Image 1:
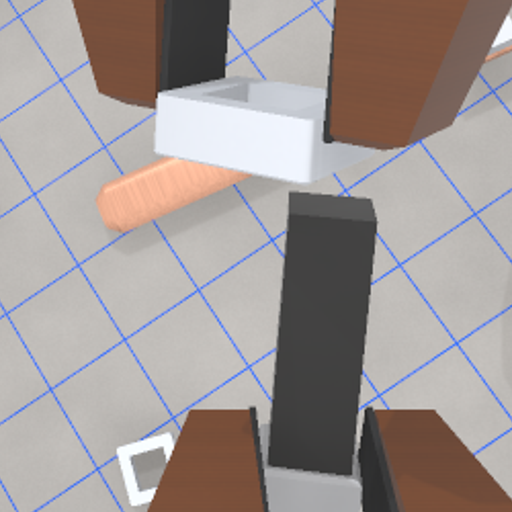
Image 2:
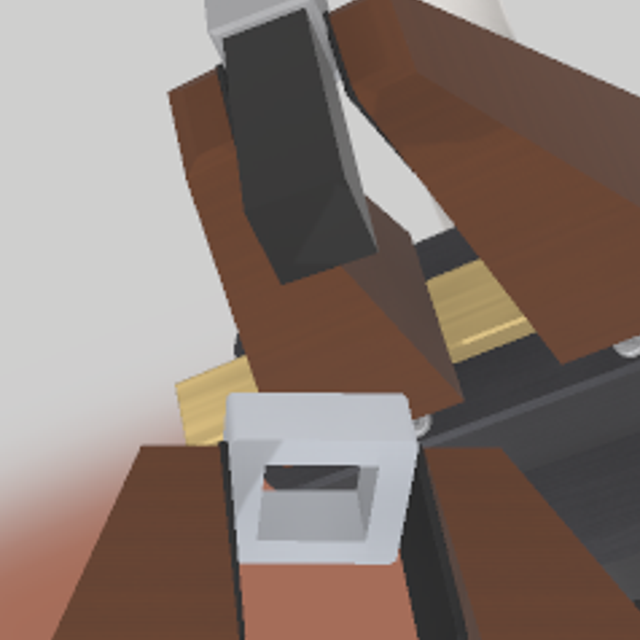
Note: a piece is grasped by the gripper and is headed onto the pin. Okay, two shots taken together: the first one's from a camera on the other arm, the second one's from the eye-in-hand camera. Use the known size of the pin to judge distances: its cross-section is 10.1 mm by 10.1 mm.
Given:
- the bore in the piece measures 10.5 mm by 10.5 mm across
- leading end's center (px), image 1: (266,155)
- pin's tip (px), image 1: (331,205)
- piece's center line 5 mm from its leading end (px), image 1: (270,106)
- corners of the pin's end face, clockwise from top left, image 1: (289,191), (371,198), (377,222), (288,213)
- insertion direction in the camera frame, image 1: [-0.05, 0.98, 0.19]
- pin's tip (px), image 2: (312,232)
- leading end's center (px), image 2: (308,453)
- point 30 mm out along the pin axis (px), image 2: (358,478)
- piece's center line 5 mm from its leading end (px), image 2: (315,494)
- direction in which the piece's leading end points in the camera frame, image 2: [-0.01, -0.54, 0.84]
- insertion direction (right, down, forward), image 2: [-0.01, -0.54, 0.84]
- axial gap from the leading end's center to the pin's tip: 9.7 mm
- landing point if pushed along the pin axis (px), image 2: (297,381)
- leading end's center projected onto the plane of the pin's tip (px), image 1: (258,245)

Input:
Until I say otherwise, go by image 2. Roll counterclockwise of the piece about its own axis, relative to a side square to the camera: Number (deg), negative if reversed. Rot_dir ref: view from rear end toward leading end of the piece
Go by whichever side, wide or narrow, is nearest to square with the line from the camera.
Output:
-11

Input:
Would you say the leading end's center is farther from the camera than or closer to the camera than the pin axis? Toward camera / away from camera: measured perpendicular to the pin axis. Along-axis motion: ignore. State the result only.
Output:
farther

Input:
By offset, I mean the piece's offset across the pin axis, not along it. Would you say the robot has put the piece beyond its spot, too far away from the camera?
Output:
Yes

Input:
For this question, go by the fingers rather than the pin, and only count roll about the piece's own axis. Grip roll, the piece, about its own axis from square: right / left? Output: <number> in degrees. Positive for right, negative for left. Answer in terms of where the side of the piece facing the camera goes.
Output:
0

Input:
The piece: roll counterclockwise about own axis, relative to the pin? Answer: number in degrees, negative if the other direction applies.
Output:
-25

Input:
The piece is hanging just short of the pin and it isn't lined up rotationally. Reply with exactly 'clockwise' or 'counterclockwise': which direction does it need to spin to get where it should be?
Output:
counterclockwise
